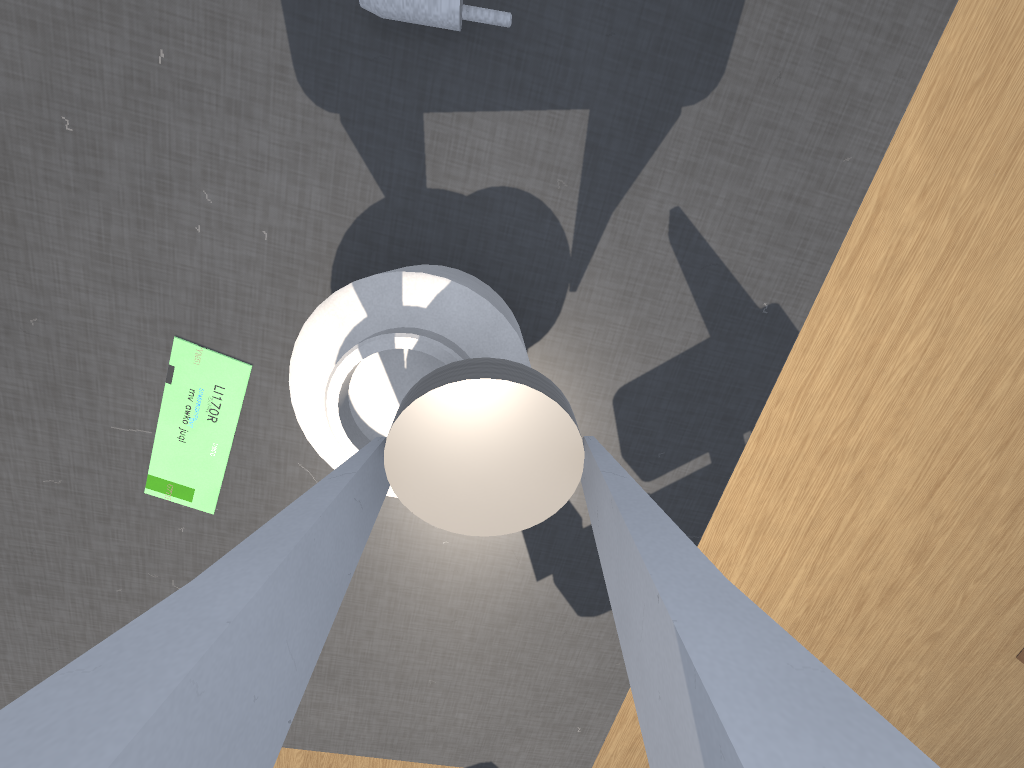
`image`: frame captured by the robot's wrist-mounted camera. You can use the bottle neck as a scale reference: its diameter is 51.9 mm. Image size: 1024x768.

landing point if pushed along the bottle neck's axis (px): (486, 430)
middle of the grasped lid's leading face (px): (486, 439)
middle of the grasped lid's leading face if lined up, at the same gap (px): (400, 421)
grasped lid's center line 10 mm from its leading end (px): (485, 460)
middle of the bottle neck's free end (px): (405, 412)
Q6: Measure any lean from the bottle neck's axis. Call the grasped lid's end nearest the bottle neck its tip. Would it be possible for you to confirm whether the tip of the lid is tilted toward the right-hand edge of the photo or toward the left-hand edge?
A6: It is tilted toward the left-hand edge.
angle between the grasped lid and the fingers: 9°
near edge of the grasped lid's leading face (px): (513, 361)
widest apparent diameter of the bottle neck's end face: 157 px
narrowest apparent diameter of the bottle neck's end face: 140 px
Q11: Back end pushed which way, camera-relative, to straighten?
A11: Toward the camera.
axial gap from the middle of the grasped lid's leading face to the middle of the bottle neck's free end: 7.0 mm
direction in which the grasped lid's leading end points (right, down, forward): [-0.04, -0.48, 0.88]
